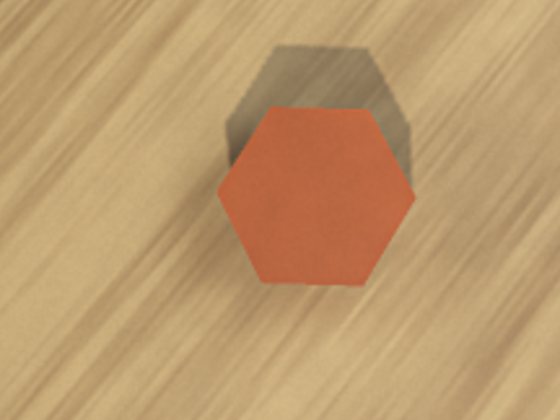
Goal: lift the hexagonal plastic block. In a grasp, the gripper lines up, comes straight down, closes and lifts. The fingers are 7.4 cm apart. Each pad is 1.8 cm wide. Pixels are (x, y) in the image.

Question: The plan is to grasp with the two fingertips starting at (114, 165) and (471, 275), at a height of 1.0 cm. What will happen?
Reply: It's held firmly, and lifts cleanly.
